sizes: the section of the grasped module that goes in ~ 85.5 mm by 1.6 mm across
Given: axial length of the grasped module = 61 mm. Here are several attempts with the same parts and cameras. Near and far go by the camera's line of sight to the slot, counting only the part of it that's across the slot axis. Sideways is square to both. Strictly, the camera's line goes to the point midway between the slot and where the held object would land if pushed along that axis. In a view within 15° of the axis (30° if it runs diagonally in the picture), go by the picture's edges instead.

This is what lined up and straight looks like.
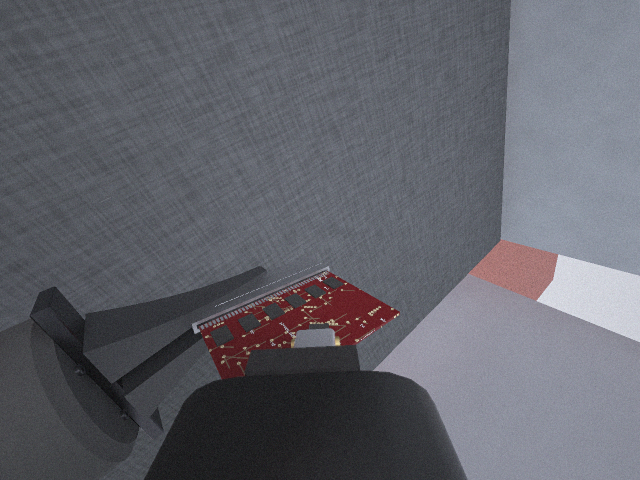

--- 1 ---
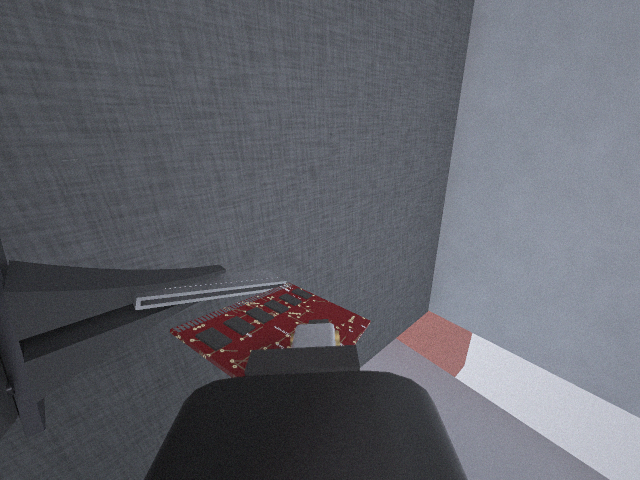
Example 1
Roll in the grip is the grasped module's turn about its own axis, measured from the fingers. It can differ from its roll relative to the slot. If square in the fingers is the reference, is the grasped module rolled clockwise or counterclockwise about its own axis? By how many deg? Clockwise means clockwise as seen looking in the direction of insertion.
Clockwise, 18°
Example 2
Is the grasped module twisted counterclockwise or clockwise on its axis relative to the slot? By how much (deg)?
Clockwise, 1°

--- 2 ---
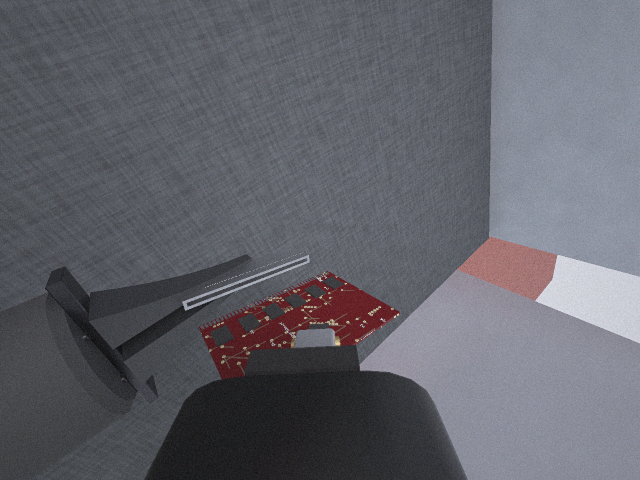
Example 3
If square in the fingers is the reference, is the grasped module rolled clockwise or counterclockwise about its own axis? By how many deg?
0°
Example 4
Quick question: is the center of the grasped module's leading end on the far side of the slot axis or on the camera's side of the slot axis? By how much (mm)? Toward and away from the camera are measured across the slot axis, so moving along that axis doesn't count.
0.0 mm
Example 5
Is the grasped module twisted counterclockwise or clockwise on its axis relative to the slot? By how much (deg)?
0°

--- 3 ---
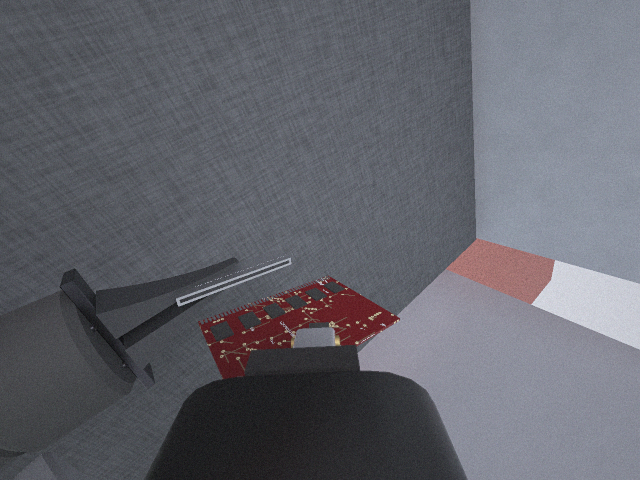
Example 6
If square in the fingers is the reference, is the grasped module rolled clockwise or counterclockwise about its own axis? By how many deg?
Clockwise, 4°
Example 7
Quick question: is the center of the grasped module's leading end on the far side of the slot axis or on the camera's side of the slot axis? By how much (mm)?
Camera's side, 7.5 mm
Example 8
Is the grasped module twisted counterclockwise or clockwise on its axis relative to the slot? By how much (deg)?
Clockwise, 4°

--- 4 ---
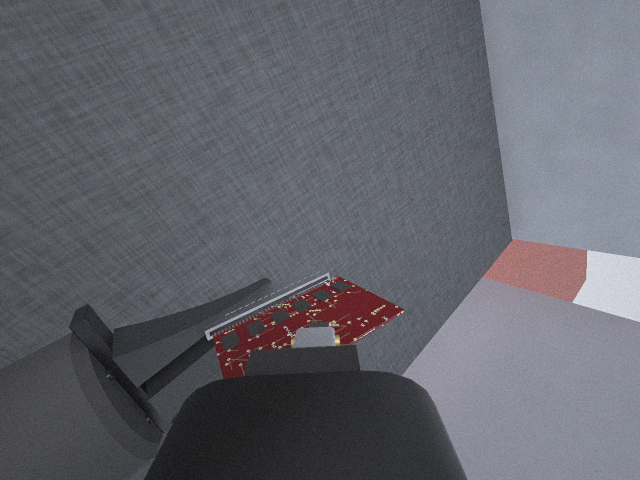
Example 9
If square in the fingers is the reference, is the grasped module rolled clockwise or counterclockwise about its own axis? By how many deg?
Counterclockwise, 5°
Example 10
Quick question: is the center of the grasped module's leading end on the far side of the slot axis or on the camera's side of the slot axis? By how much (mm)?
Camera's side, 2.8 mm
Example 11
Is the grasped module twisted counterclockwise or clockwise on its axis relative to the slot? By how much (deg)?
Counterclockwise, 2°

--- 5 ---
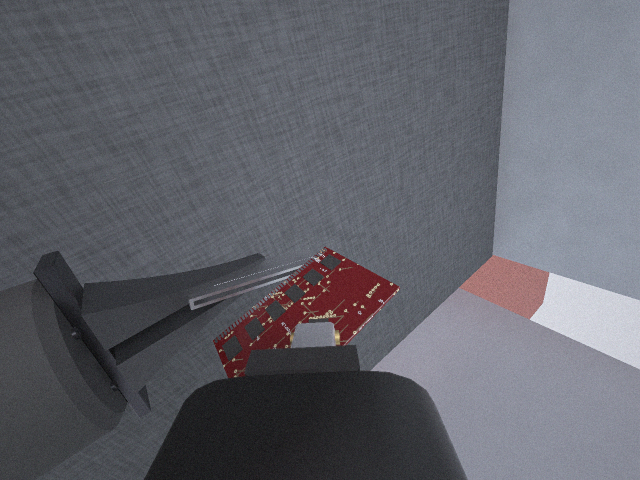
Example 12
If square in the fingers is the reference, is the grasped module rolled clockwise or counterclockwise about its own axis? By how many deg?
Counterclockwise, 23°
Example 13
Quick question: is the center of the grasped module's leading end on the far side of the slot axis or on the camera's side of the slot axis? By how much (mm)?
Far side, 3.2 mm
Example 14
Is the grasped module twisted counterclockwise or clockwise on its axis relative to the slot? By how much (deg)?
Counterclockwise, 27°

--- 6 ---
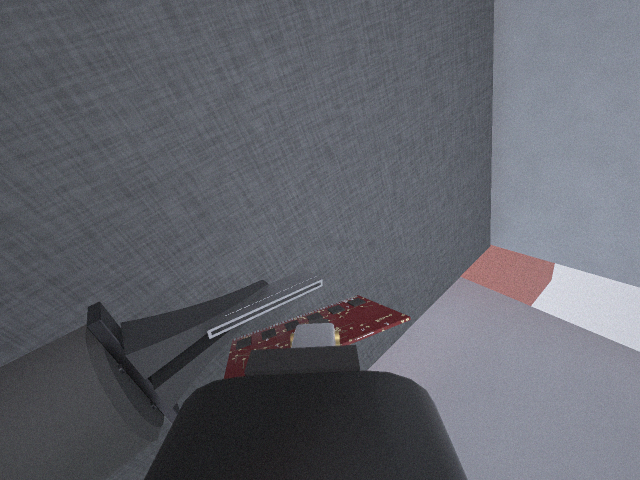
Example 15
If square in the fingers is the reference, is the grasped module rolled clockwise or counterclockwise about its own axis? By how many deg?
Counterclockwise, 5°
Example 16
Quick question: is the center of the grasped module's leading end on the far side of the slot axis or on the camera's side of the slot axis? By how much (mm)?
Far side, 0.9 mm
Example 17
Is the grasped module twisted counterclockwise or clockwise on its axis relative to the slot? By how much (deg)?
Counterclockwise, 1°

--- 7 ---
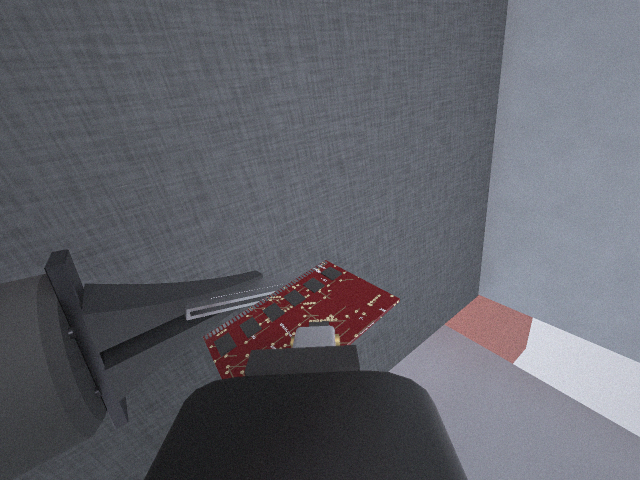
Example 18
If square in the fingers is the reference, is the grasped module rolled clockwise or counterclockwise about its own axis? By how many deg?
Counterclockwise, 11°
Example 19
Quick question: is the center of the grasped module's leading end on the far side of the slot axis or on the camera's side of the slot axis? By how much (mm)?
Camera's side, 4.4 mm
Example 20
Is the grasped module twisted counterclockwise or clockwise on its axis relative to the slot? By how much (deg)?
Counterclockwise, 23°
